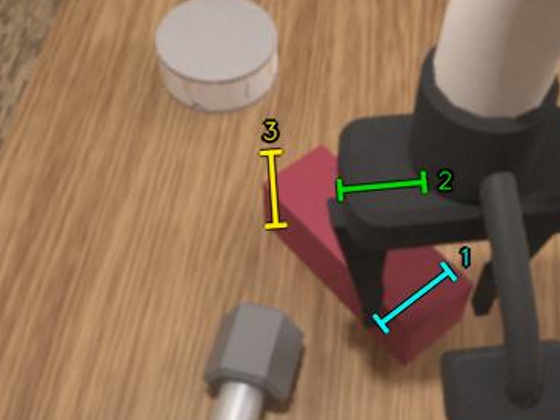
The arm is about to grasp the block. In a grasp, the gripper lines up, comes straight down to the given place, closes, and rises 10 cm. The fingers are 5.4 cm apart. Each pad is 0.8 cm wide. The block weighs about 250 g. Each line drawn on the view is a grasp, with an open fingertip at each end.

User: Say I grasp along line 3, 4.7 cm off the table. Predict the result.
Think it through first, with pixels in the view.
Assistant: Open fingertips: (270, 152) and (275, 225)
Way in: clear.
Between the pads: nothing. They close 0.3 cm short of it.
Answer: The fingers miss it, and close on air.
